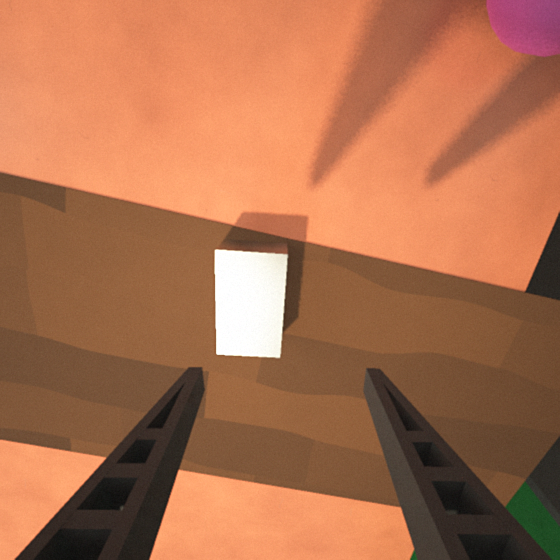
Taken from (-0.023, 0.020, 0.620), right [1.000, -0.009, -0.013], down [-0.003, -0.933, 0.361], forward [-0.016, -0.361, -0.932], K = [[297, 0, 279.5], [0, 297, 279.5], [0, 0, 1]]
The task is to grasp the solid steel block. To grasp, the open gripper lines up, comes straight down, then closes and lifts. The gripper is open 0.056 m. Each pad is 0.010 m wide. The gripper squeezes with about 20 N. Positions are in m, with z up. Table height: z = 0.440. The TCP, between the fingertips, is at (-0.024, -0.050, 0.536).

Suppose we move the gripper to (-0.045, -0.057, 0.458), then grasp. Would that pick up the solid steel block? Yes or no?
Yes

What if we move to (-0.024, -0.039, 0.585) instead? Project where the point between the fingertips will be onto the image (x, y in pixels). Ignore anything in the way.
(283, 516)

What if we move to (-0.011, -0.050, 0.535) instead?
(320, 377)

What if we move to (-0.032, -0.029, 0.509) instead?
(264, 294)

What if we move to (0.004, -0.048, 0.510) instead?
(349, 335)

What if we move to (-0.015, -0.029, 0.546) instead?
(313, 343)

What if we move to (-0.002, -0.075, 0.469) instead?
(321, 337)

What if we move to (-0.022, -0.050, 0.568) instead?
(290, 468)

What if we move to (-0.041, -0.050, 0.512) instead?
(244, 341)
